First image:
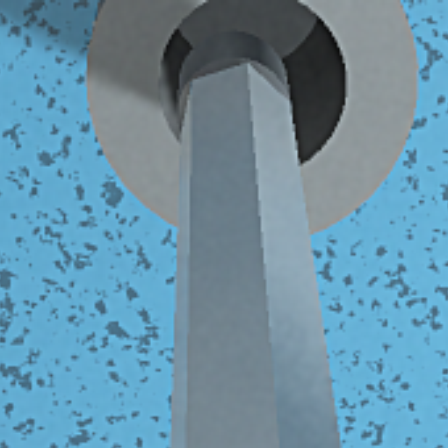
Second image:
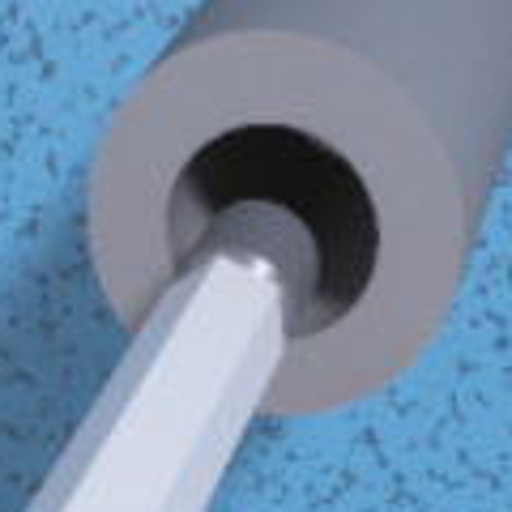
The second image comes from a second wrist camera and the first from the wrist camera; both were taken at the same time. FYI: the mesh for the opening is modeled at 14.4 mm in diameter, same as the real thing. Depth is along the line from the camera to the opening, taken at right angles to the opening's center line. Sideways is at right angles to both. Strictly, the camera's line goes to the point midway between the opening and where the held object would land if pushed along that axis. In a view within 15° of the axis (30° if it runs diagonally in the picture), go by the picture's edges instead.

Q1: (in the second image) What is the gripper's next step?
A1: It's lined up and straight, so push it straight in.
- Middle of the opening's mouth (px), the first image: (252, 86)
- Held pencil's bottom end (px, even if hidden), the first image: (233, 82)
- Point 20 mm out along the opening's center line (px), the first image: (259, 167)
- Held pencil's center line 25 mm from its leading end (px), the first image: (238, 188)
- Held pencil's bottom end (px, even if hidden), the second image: (261, 257)
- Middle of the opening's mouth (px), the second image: (271, 235)
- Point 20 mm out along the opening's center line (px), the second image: (194, 370)
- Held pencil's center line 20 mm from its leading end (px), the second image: (184, 392)
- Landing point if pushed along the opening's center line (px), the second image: (261, 256)
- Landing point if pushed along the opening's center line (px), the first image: (233, 82)
